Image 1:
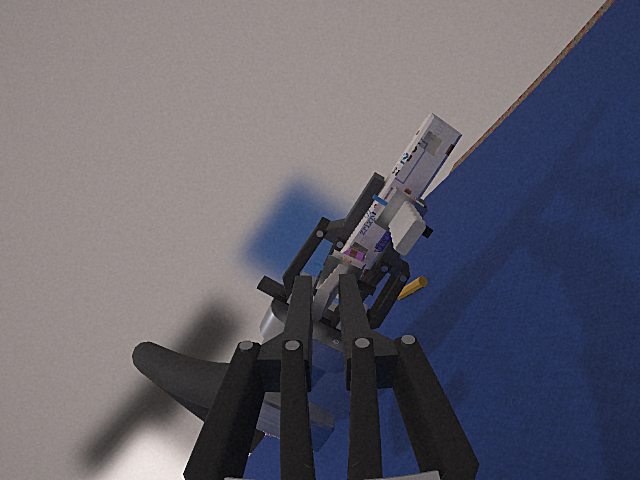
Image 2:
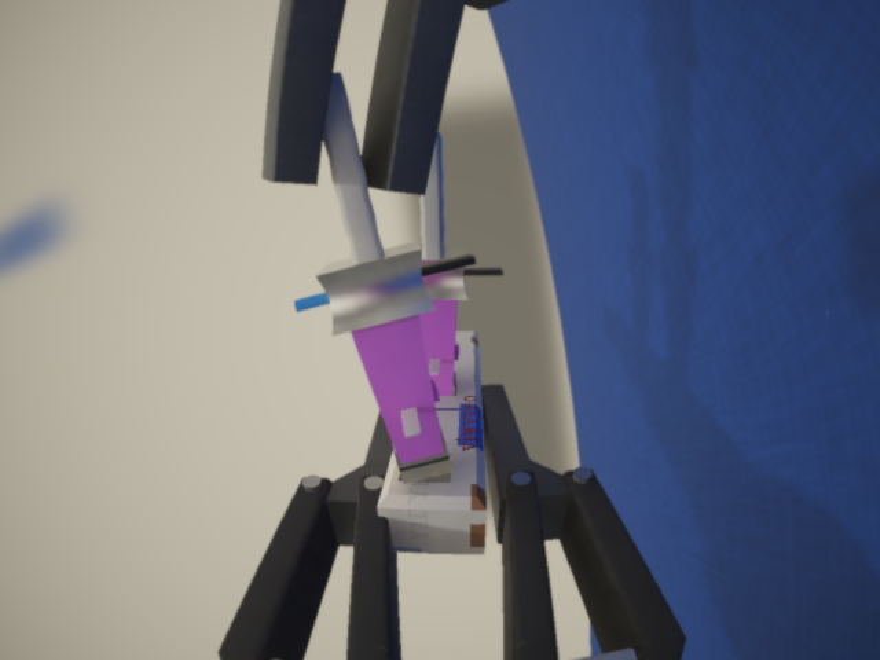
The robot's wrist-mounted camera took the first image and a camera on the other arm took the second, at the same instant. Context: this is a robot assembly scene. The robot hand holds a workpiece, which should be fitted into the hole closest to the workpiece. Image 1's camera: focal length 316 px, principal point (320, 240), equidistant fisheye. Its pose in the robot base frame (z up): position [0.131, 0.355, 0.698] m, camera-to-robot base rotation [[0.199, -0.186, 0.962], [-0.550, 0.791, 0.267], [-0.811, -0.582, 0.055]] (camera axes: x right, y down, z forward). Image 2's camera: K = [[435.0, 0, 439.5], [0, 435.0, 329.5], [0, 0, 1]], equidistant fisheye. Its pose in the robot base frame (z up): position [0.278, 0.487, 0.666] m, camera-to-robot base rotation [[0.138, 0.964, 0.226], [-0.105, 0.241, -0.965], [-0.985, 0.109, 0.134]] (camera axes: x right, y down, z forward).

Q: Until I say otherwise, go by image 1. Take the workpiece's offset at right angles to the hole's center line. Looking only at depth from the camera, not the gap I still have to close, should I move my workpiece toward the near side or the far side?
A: Toward the near side.
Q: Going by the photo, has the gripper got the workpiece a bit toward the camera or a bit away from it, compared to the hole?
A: A bit away from the camera, 1.5 mm.
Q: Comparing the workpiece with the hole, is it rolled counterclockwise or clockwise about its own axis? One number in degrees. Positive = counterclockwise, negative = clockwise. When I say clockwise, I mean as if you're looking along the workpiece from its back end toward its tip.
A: 12.2
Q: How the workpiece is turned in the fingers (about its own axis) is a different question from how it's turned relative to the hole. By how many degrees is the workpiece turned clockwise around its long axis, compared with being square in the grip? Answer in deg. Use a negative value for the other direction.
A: 22.3
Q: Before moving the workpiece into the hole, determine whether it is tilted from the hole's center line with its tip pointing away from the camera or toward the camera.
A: away
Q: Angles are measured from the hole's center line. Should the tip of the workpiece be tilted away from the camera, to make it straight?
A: No
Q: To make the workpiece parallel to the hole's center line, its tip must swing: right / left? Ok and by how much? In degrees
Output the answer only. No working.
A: left, 9.3 degrees
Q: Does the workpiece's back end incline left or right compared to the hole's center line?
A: left
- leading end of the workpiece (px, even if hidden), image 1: (356, 256)
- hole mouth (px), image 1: (357, 253)
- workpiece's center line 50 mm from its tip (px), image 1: (337, 281)
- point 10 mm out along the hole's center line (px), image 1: (357, 258)
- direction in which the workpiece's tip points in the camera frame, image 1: [0.30, -0.20, 0.93]
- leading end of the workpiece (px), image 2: (425, 465)
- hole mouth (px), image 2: (426, 466)
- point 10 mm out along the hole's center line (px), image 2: (424, 430)
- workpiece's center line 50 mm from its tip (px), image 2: (365, 241)
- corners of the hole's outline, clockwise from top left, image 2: (405, 452), (452, 453), (450, 482), (398, 481)
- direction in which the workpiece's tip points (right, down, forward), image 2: [0.21, 0.93, 0.28]
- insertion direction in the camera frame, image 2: [0.03, 0.95, 0.31]
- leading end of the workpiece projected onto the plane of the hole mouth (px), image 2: (426, 471)
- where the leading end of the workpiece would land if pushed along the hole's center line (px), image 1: (356, 255)
